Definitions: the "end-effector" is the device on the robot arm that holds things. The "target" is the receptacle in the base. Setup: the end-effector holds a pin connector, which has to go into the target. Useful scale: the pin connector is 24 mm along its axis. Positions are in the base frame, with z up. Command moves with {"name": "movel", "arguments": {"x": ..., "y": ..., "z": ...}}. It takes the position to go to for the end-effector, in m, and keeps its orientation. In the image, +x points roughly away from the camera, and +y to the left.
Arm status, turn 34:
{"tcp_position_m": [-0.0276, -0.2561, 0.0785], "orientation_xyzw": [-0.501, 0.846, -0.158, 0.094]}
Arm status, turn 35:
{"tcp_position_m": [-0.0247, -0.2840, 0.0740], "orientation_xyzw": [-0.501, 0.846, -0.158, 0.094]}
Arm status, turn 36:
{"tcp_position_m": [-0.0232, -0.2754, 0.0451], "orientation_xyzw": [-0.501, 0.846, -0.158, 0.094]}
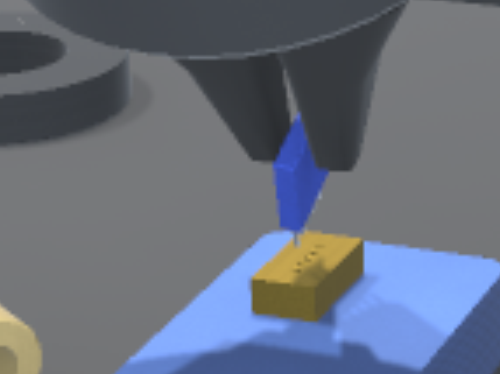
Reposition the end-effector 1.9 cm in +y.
{"name": "movel", "arguments": {"x": -0.0232, "y": -0.2564, "z": 0.0451}}
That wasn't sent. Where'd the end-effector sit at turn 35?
[-0.0247, -0.2840, 0.0740]
